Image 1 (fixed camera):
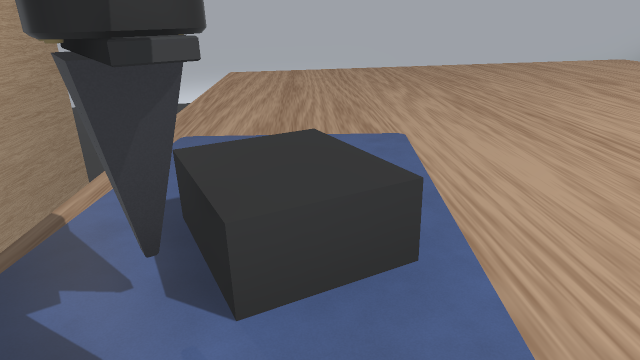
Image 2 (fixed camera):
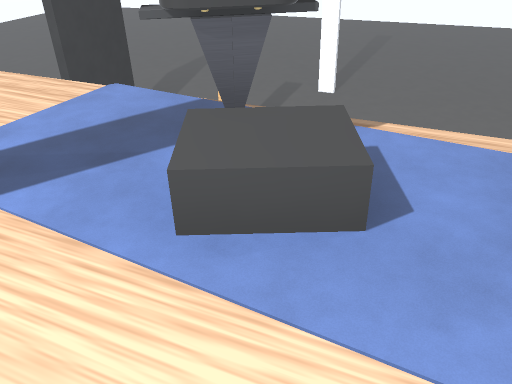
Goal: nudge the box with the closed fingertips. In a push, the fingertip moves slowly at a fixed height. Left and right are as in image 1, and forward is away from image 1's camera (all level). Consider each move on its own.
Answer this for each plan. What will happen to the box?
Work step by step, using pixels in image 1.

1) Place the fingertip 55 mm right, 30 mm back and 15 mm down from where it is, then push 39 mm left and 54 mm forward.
Center of mass: [285, 200]
Path: [278, 330] to [207, 255]
Looking along the push, its line passes 46 mm left of the center of mass.
Pushing on the left turns it clockwise.
Answer: It slides, and turns clockwise by about 35° (seen from above).

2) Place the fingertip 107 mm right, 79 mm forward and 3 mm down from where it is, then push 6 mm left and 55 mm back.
Center of mass: [285, 200]
Path: [384, 184] to [389, 228]
Looking along the push, its line passes 53 mm left of the center of mass.
Pushing on the left turns it clockwise.
Answer: It slides, and turns clockwise by about 15° (seen from above).

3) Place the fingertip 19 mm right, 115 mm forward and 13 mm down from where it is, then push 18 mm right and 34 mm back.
Center of mass: [285, 200]
Path: [245, 181] to [265, 201]
The line of the push goes through the center of mass.
That leaves almost no lever to turn it.
Answer: It slides along with almost no turn.
